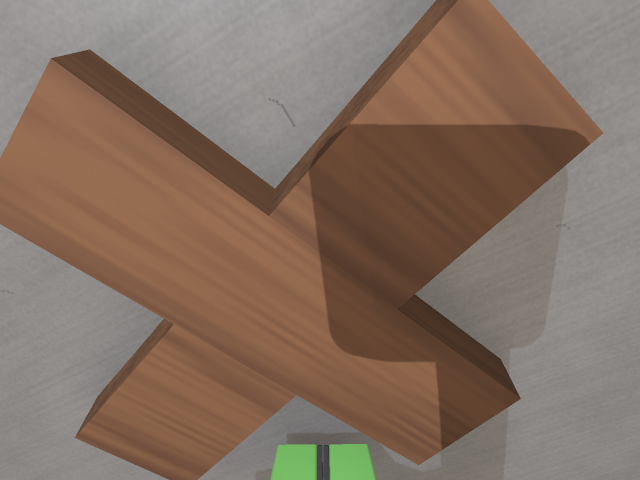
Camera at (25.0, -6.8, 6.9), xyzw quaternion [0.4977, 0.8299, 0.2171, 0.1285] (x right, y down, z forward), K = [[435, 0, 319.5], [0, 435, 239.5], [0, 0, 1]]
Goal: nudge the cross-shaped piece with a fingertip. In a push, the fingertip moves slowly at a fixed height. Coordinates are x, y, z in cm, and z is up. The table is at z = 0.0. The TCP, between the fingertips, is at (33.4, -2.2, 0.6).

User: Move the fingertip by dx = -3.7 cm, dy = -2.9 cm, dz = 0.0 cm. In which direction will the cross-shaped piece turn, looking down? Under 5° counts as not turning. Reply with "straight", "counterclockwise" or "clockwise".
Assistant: straight

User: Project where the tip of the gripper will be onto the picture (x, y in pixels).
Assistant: (280, 308)
